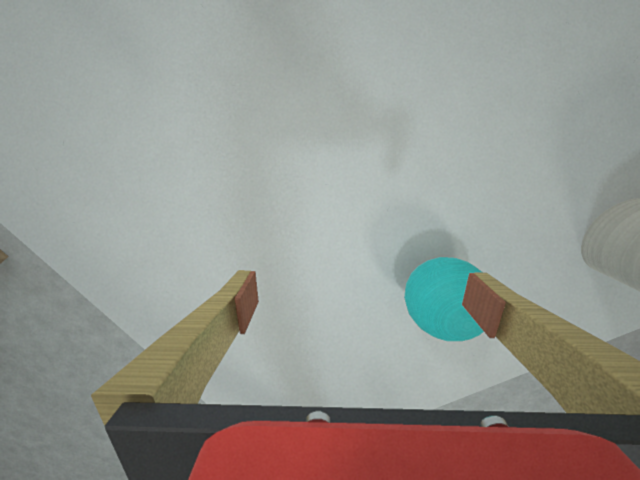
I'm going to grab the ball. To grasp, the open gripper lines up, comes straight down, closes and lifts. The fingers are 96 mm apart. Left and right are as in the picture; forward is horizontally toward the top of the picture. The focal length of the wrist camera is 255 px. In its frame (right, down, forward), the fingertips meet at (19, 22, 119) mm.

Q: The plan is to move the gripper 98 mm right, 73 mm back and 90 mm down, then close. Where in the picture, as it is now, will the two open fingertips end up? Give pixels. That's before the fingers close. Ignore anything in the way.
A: (400, 305) and (509, 306)

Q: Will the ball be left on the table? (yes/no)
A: no

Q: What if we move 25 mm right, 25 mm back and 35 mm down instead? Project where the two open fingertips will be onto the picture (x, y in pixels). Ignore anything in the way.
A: (314, 291) and (468, 293)

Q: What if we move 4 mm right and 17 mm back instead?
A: (268, 316) and (465, 319)

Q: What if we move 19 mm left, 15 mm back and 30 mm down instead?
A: (241, 281) and (401, 283)

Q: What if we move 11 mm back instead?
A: (259, 305) and (460, 308)
